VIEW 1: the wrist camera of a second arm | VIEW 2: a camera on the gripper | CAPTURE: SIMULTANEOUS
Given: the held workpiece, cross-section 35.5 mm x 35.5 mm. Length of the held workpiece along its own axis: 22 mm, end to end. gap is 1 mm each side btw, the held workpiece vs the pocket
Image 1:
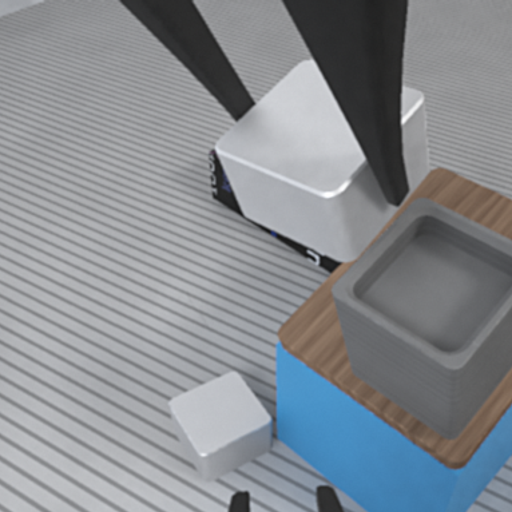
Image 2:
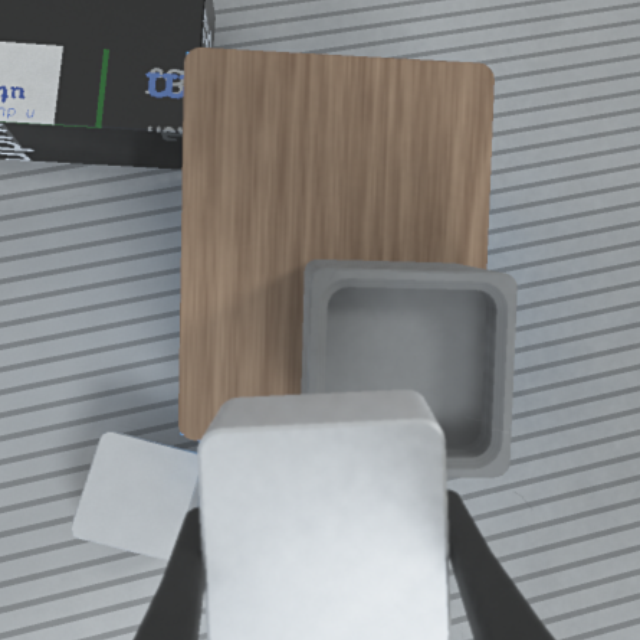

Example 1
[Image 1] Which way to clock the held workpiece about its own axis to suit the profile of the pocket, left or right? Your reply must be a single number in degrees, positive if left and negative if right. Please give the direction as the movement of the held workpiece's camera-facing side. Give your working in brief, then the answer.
Across its leading end, its midline runs from (292, 238) to (374, 148)
Matched to the pocket, that would run from (289, 236) to (378, 149)
So it's rolled about 4° right
Answer: +4

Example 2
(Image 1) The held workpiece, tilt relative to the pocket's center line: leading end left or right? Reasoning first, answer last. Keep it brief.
Leading end at (335, 191)
20 mm back along its center line: (319, 126)
If it were straight, that would be at (322, 128)
The difference has a component of 3.6 px left
At about 4.5 px/mm, that's 3.6 / 4.5 = 0.8 mm
Its rear end leans asin(0.8 / 20) = 2° that way, so its leading end points right
Answer: right

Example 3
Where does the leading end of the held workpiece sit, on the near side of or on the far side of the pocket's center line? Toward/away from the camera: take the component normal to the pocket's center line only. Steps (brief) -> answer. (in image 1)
Image 1: leading end at (335, 191), pocket at (436, 274)
Image 2: leading end at (326, 495), pocket at (412, 375)
Let g be the gap along the axis, d the offset away from image 1's camera, and s the offset to the right in image 1
s ≈ -24.4 mm
In image 1 it looks 21.0 mm out along the axis: 0.58 g + 0.81 d + 0.09 s = 21.0
In image 2 it looks 5.8 mm out along the axis: 0.24 g - 0.97 d = 5.8
Solving: g = 35.9 mm, d = 2.9 mm
Answer: far side

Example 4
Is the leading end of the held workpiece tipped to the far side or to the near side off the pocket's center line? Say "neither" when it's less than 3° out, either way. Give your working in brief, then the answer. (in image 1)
Leading end at (335, 191)
20 mm back along its center line: (319, 126)
If it were straight, that would be at (322, 128)
The difference has a component of 2.1 px to the far side
At about 3.07 px/mm, that's 2.1 / 3.07 = 0.7 mm
Its rear end leans asin(0.7 / 20) = 2° that way, so its leading end points to the near side
Answer: neither
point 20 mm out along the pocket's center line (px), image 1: (436, 230)
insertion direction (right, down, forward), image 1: [0.16, 0.52, 0.84]
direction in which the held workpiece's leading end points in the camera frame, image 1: [0.20, 0.55, 0.81]
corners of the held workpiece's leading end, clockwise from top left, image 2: (220, 401), (423, 391), (429, 586), (230, 598)
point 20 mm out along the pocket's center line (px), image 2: (428, 394)
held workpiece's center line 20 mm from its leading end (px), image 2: (326, 541)
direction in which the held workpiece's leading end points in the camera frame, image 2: [-0.05, -0.07, 1.00]
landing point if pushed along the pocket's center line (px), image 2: (318, 440)
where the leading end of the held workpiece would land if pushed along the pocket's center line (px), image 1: (352, 276)

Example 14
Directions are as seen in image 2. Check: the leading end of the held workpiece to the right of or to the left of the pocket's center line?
left

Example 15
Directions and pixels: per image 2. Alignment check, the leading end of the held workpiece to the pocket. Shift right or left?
right
